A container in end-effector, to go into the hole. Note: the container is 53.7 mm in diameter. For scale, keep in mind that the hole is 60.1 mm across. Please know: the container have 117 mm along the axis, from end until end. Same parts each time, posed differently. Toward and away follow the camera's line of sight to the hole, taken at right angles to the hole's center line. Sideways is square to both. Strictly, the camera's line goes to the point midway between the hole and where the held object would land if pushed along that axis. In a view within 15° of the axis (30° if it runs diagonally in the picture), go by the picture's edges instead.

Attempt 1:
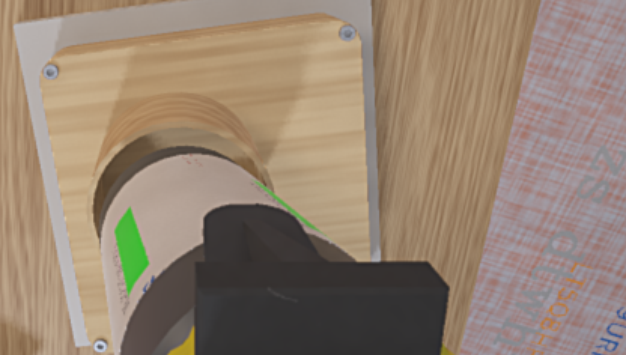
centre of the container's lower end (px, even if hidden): [181, 226]
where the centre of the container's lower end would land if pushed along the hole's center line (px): [180, 211]

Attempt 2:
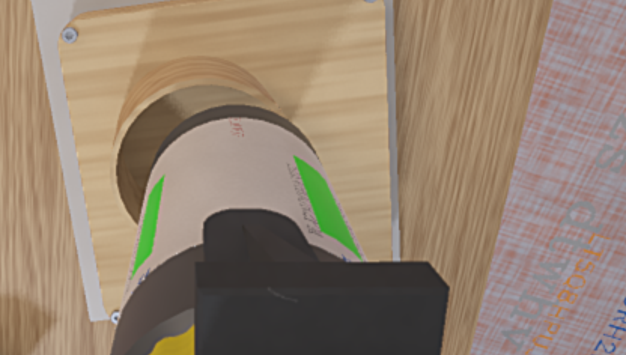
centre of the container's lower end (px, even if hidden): [234, 184]
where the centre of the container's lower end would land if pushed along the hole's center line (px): [230, 171]

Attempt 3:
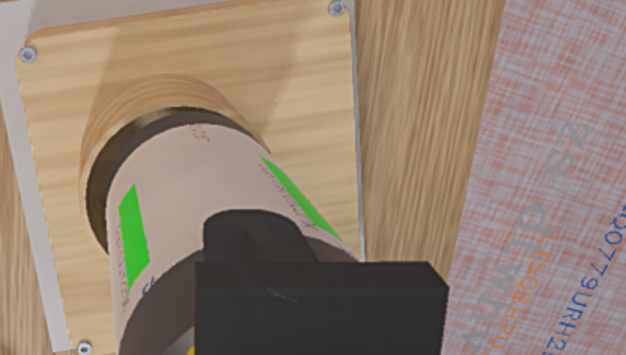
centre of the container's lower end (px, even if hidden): [189, 191]
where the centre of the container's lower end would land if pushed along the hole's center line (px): [189, 190]

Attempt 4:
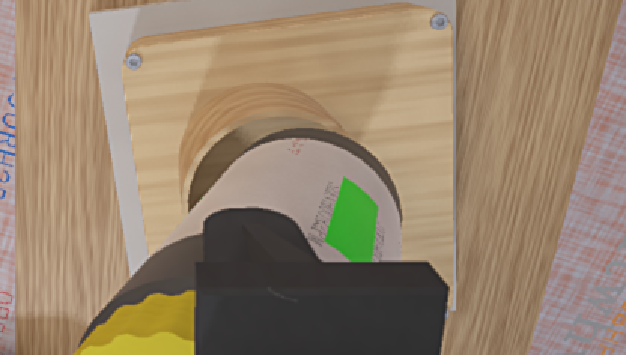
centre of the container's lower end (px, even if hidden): [308, 210]
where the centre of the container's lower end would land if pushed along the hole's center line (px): [299, 194]

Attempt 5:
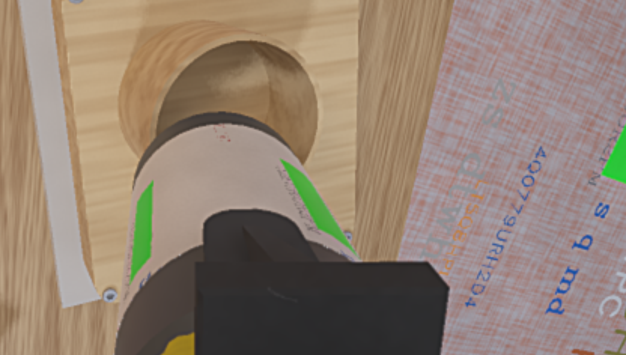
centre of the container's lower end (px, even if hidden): [216, 191]
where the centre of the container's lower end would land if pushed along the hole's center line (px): [200, 176]

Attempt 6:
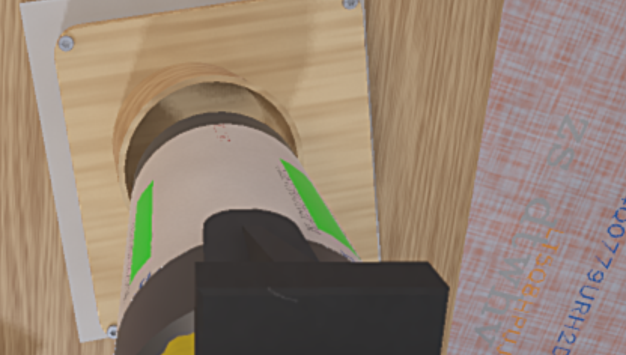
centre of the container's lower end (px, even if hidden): [216, 191]
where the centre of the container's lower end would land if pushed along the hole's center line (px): [207, 177]

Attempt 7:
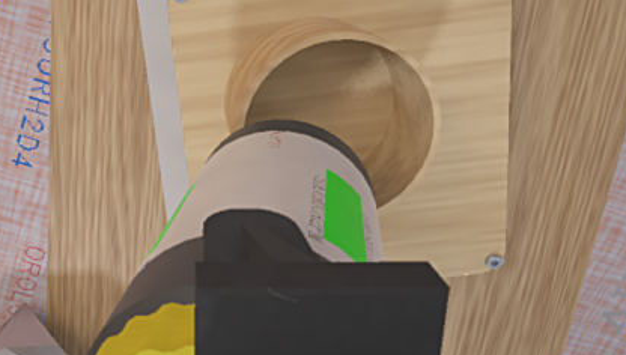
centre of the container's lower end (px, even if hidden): [283, 200]
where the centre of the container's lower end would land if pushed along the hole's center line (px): [278, 189]

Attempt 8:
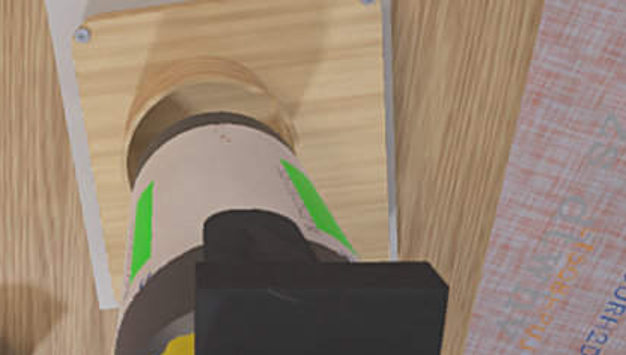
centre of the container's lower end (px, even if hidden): [216, 191]
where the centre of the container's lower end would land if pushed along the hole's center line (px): [210, 165]
